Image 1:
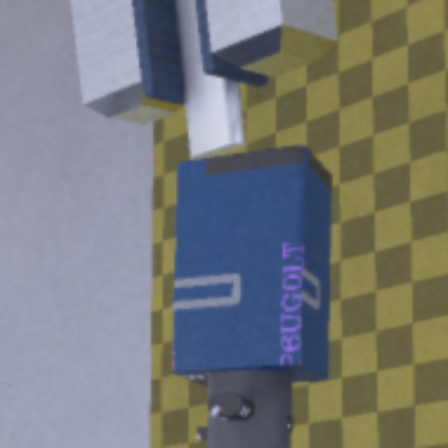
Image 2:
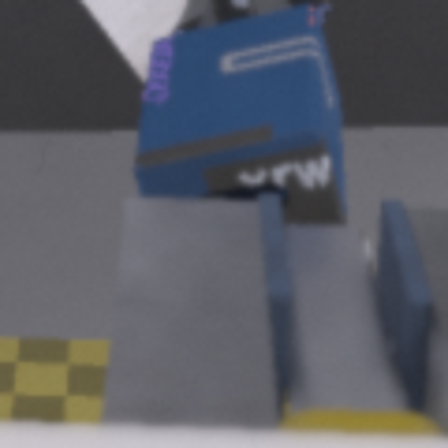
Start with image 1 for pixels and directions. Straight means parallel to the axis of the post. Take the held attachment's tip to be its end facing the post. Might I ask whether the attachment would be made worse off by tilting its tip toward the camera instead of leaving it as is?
No
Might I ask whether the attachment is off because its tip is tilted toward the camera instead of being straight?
No
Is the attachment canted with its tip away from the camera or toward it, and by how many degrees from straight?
Tip away from the camera, 7.3°
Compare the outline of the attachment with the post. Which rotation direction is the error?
Clockwise
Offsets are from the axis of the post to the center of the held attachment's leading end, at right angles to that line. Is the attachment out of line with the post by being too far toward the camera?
Yes
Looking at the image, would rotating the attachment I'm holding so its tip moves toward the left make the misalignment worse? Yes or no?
No
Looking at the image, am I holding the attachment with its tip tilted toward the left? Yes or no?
No
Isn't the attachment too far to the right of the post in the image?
Yes
